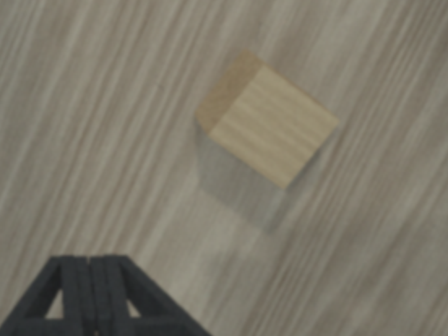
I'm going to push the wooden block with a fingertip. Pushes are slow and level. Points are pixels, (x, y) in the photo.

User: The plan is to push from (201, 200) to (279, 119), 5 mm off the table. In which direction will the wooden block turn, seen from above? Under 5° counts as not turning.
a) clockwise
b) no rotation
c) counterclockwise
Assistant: c
